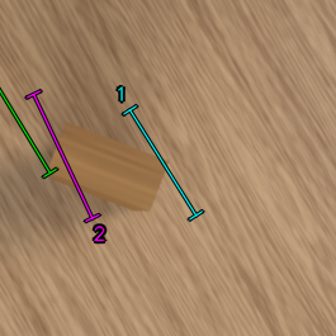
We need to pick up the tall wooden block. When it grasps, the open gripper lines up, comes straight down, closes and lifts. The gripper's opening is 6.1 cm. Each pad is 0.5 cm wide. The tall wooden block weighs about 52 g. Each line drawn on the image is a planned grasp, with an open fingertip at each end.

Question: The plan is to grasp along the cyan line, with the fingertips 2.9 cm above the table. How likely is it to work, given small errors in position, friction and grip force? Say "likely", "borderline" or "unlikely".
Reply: unlikely
